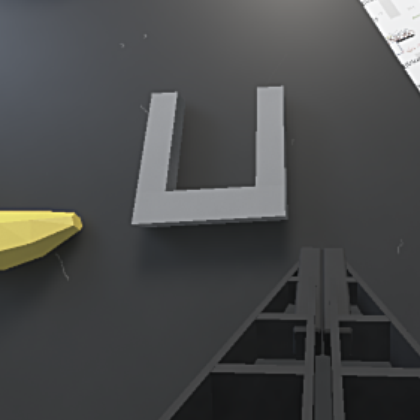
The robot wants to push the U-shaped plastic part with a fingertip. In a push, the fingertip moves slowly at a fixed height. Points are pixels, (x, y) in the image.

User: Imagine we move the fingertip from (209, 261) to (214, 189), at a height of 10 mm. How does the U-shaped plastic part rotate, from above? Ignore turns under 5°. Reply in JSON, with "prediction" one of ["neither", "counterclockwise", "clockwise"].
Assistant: {"prediction": "neither"}
